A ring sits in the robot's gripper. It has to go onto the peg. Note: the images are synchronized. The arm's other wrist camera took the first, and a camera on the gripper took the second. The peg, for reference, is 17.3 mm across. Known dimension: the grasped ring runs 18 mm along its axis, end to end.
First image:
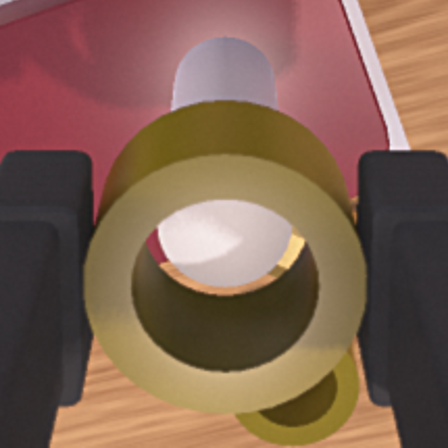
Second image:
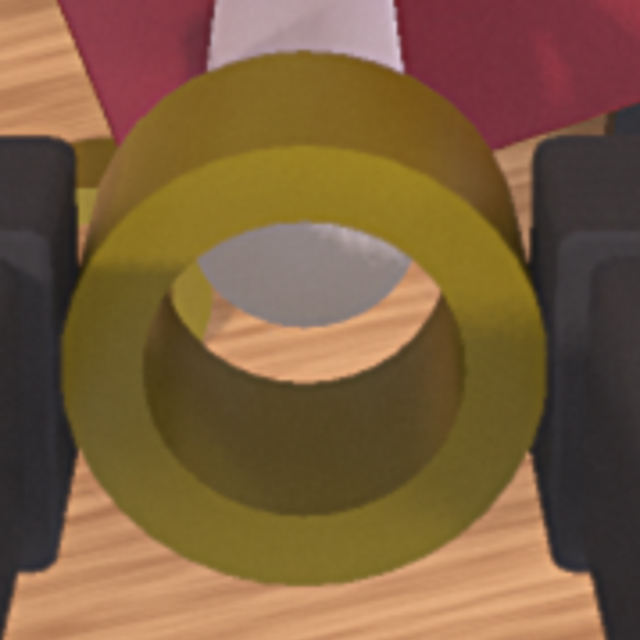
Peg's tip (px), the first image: (224, 225)
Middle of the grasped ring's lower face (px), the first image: (225, 218)
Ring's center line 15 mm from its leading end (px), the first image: (225, 274)
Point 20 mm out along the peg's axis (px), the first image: (224, 303)
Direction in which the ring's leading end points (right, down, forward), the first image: [0.00, -0.22, 0.98]
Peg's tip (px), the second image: (304, 222)
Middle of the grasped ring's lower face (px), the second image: (304, 251)
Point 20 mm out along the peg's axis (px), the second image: (304, 351)
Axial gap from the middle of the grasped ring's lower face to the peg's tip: 1 mm
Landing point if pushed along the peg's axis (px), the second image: (304, 243)
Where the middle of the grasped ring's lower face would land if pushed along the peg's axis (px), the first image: (225, 213)

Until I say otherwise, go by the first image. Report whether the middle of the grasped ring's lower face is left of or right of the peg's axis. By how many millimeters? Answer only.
0 mm

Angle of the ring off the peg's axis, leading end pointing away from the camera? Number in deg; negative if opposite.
0

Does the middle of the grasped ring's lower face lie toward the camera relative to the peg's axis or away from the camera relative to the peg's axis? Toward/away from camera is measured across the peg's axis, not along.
Toward

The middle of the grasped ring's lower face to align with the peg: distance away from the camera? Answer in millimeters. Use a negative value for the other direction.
2

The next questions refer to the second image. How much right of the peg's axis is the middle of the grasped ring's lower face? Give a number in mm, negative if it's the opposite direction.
0

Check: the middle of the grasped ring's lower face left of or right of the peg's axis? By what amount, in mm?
0 mm
